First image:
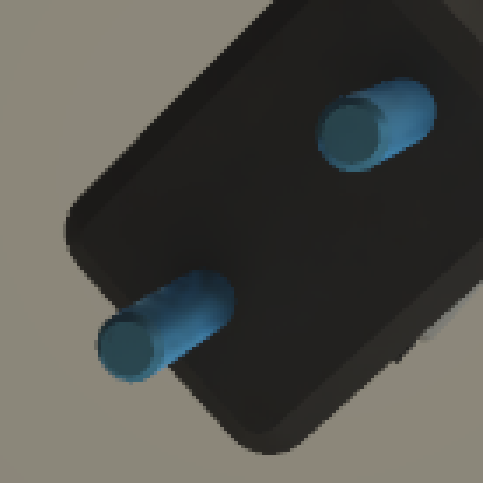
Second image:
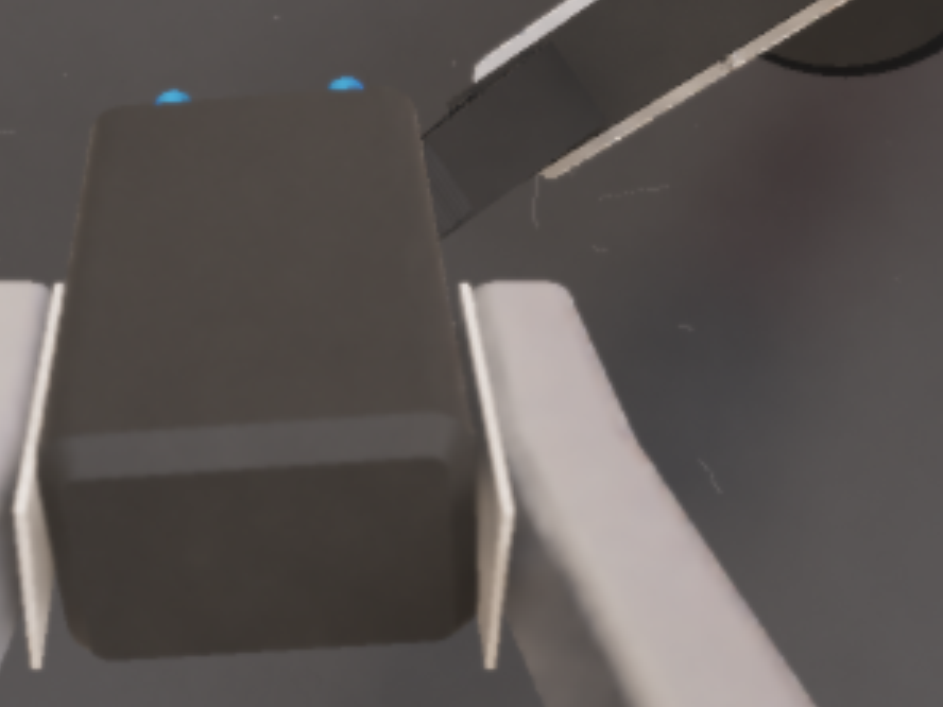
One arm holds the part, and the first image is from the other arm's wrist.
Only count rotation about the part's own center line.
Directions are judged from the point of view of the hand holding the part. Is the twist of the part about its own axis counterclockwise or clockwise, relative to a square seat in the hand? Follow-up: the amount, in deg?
5 deg counterclockwise

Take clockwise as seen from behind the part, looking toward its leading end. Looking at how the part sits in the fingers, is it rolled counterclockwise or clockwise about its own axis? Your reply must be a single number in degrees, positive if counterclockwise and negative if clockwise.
5

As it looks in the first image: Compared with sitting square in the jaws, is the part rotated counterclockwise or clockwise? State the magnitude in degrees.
5 deg clockwise

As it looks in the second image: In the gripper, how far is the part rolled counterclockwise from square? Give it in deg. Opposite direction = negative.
5
